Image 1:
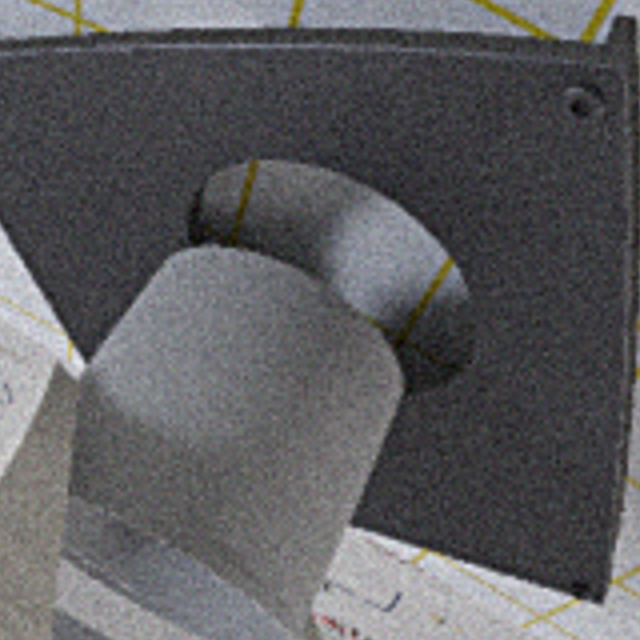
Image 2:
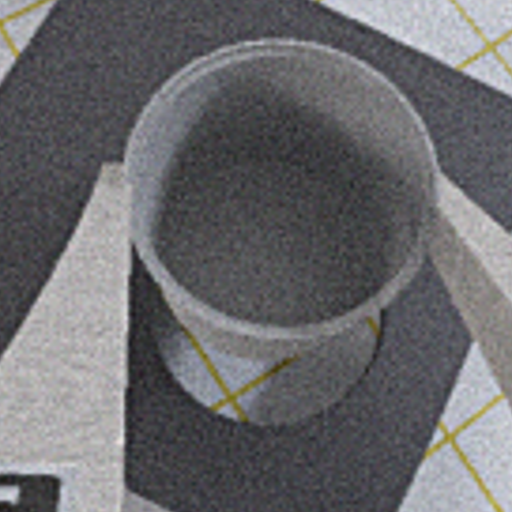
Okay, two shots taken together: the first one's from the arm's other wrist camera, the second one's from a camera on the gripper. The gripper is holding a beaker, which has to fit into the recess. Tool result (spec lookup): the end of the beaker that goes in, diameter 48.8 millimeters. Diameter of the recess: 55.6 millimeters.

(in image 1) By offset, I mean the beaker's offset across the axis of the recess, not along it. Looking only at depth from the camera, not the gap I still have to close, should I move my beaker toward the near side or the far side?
Toward the near side.

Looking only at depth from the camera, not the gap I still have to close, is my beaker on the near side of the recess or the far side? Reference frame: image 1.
It's on the far side.

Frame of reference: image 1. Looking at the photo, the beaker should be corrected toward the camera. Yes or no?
Yes

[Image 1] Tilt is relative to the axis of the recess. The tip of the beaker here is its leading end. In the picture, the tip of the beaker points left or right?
left

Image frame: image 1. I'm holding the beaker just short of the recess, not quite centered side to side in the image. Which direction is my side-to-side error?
Leftward.

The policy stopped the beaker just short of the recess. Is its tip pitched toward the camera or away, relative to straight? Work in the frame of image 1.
Its tip is pitched toward the camera.
